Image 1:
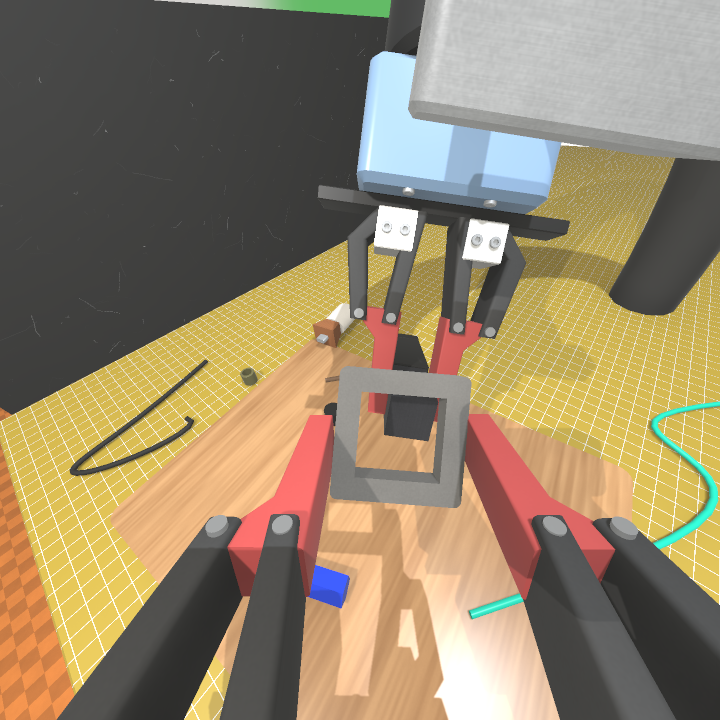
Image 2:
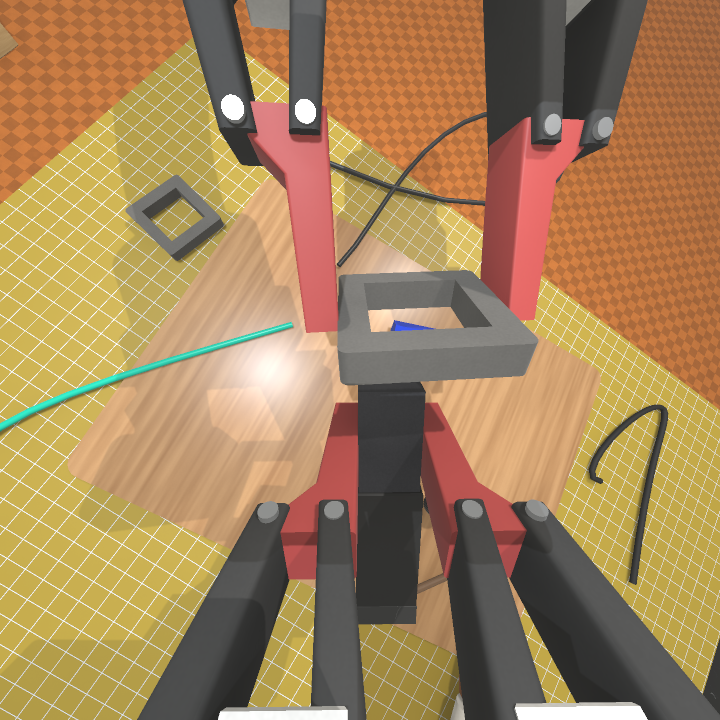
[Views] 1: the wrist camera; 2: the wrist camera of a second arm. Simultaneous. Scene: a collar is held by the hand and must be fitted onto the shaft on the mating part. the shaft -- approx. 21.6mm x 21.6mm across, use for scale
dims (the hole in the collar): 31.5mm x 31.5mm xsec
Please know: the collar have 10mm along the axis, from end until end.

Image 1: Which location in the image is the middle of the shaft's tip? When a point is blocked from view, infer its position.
(410, 419)

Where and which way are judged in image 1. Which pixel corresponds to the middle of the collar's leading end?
(397, 430)

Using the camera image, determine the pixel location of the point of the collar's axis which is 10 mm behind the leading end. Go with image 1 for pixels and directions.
(400, 437)

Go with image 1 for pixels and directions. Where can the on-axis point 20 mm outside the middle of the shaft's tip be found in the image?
(414, 446)

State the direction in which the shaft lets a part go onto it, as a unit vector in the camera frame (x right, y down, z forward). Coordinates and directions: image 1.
[0.05, -0.36, 0.93]

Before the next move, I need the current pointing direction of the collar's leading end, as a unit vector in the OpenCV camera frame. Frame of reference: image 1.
[-0.02, -0.01, 1.00]

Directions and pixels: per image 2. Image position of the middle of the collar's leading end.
(416, 331)

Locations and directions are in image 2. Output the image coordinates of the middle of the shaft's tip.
(389, 380)

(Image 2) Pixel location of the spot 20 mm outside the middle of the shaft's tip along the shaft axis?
(390, 323)

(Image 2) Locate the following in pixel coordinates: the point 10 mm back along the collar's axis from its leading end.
(419, 302)

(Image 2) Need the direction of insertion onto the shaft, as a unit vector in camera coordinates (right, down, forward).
[0.00, 0.96, 0.27]

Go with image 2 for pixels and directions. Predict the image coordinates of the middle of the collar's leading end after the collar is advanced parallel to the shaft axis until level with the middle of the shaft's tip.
(413, 385)

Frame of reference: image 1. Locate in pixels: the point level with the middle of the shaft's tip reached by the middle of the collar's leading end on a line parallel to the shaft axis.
(395, 407)

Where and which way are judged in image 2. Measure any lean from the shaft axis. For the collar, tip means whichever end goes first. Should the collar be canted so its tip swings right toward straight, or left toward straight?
Right

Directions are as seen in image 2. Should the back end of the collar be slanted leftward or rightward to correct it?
It should be slanted leftward.

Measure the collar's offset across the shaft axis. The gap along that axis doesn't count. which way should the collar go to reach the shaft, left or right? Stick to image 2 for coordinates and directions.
left

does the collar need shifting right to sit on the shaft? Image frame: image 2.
no

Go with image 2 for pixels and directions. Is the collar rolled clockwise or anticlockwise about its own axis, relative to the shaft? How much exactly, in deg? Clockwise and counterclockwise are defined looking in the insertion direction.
anticlockwise, 3.1°

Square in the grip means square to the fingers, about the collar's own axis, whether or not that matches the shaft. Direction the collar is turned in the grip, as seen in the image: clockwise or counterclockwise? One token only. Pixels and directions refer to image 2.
clockwise

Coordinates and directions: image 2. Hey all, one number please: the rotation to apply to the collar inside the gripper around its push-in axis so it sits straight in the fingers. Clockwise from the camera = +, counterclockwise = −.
-5.5°

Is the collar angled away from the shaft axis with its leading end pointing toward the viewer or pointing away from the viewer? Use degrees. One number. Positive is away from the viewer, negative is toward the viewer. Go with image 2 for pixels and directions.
21.0

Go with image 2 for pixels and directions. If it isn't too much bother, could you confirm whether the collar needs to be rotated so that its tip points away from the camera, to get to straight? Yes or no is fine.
No

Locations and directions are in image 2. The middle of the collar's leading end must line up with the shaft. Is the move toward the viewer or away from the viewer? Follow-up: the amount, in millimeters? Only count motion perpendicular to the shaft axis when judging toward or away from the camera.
away, 4.0 mm

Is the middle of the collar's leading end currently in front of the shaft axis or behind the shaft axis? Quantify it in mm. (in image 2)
in front, 4.0 mm

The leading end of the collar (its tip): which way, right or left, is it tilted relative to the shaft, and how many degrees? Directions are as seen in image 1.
Left, 6.8°

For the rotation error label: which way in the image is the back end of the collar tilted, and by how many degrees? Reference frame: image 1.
Right, 6.8°

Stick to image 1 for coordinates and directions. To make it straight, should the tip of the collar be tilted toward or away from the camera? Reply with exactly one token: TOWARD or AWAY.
TOWARD

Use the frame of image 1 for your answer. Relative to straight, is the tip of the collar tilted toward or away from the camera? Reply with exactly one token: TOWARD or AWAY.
AWAY
